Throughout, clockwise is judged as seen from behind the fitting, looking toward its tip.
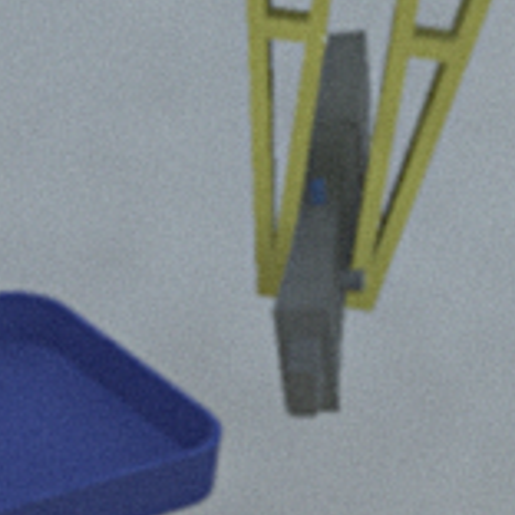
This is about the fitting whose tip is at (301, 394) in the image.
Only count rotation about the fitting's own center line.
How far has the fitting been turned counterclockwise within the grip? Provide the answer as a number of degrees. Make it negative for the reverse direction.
-14

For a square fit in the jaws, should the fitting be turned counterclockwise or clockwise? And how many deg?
14° counterclockwise
